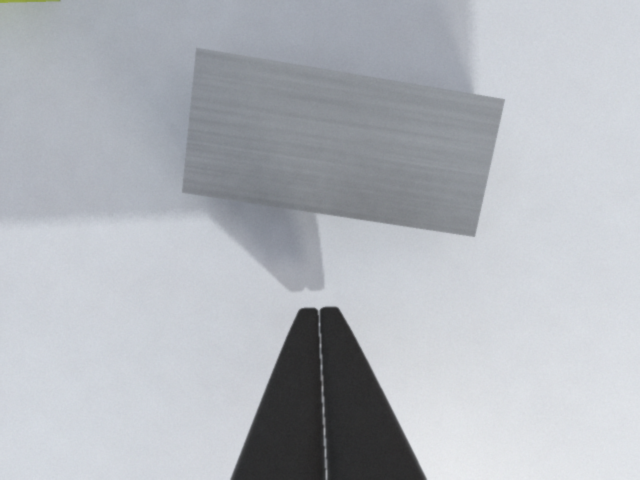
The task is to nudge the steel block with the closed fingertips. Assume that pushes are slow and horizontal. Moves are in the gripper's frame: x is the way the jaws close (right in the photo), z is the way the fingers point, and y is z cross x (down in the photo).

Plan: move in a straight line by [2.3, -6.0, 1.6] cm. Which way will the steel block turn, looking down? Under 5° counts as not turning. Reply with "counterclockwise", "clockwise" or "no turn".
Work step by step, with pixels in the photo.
The push goes from [319, 321] to [388, 113].
In the photo, it goes mostly up.
The center of mass is at [339, 147].
The push's line passes right of the center of mass.
Pushing up, right of the center of mass, turns it counterclockwise.
Answer: counterclockwise

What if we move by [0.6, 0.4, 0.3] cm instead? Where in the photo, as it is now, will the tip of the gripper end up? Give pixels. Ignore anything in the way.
[339, 325]
